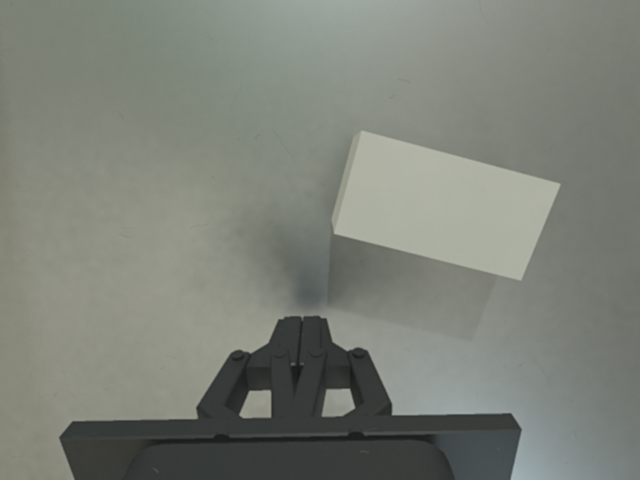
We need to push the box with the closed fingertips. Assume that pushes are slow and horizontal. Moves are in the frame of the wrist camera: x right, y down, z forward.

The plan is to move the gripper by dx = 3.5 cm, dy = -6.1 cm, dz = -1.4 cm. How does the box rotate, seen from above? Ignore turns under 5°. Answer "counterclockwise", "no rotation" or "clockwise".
clockwise

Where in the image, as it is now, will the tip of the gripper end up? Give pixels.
(388, 185)

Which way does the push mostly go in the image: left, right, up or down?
up

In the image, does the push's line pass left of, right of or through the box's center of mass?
Left of it

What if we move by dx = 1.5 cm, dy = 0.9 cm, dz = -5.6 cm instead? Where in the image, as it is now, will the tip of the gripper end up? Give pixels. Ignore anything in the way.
(346, 415)

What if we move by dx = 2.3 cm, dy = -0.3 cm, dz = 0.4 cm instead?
(353, 319)

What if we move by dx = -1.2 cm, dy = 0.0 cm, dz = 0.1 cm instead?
(275, 327)

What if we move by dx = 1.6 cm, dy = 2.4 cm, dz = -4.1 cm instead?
(346, 438)
